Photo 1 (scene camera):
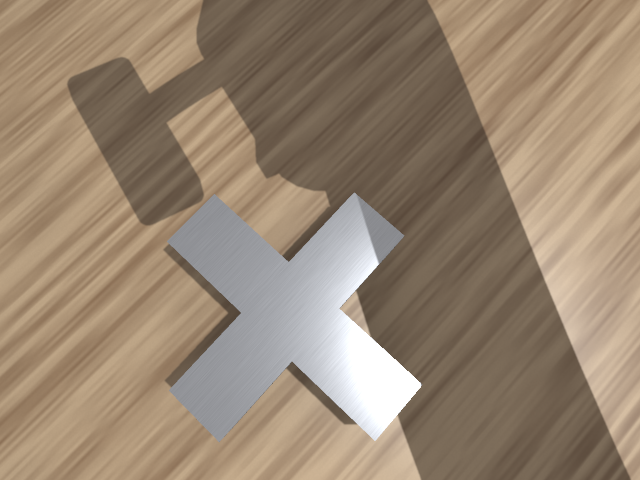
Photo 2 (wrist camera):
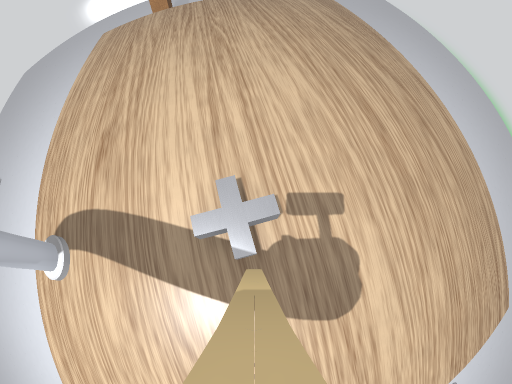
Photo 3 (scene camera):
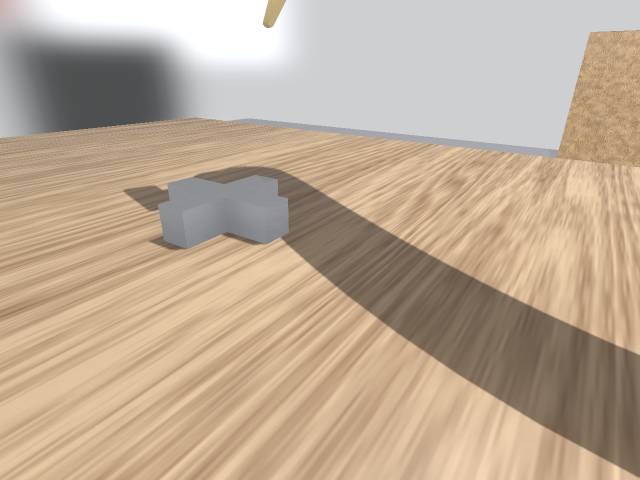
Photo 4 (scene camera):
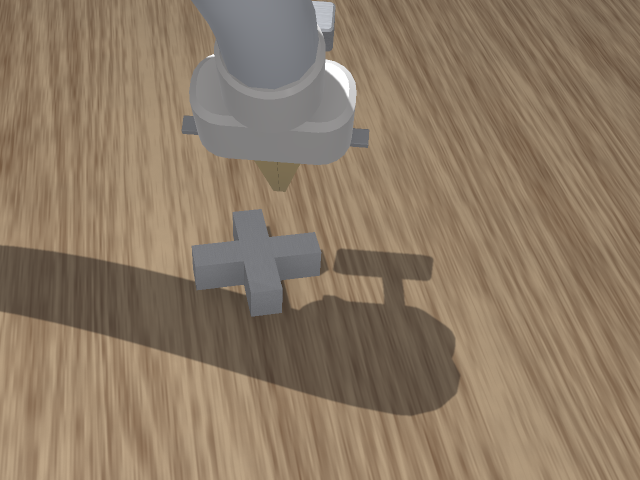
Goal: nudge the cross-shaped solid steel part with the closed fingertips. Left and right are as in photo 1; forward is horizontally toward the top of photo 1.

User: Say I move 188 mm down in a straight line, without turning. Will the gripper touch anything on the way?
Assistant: Yes
